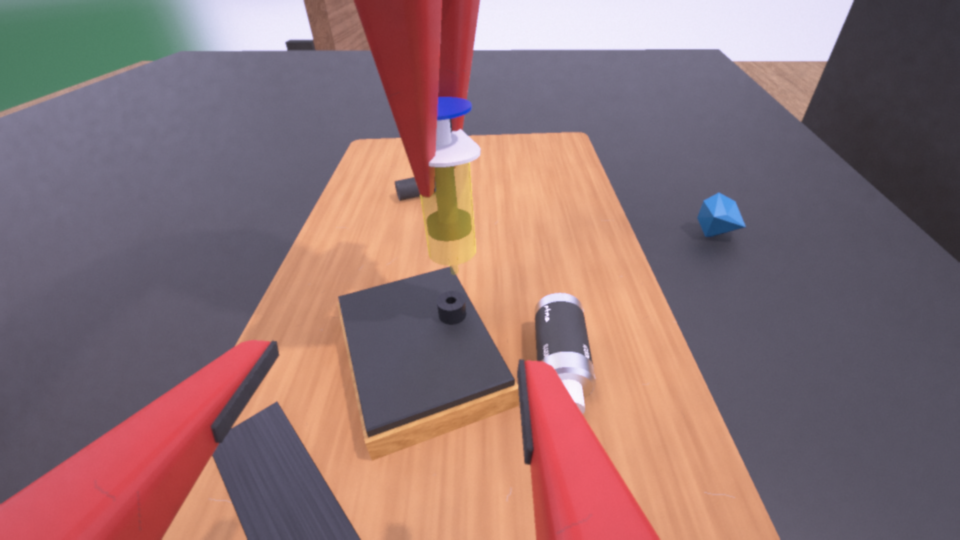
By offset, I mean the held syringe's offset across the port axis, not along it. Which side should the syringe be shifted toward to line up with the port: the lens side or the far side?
the lens side

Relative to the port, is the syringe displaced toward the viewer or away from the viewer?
Away from the viewer

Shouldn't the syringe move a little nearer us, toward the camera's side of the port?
Yes

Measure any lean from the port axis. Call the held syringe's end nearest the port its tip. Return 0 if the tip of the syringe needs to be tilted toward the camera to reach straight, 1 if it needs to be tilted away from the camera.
1

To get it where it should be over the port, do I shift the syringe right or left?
left

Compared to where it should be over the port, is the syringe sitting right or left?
right

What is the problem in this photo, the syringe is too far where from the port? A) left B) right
B
